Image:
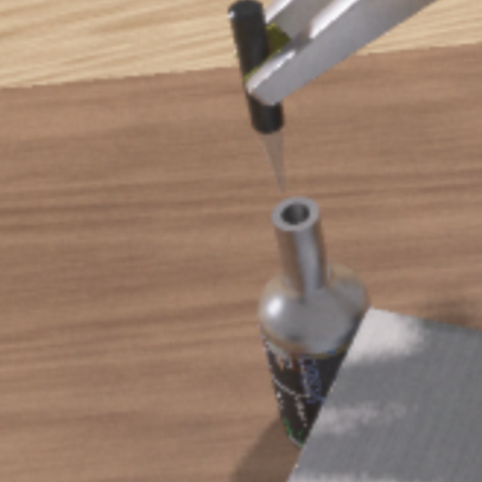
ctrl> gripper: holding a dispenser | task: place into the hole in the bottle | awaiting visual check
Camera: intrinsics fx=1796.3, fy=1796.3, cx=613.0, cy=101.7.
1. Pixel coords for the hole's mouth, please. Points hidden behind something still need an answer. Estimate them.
[295, 213]
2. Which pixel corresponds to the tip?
[282, 191]
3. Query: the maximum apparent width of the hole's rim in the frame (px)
30 px
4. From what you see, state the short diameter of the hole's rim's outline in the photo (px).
21 px
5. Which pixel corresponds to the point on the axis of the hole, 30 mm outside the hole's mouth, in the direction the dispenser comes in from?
[283, 150]
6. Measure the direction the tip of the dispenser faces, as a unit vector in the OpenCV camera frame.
[0.02, 0.73, 0.68]
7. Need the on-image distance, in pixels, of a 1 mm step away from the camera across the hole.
2.2
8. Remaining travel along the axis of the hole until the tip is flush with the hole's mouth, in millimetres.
13.1 mm
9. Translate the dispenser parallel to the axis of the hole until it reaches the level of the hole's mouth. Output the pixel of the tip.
[288, 218]
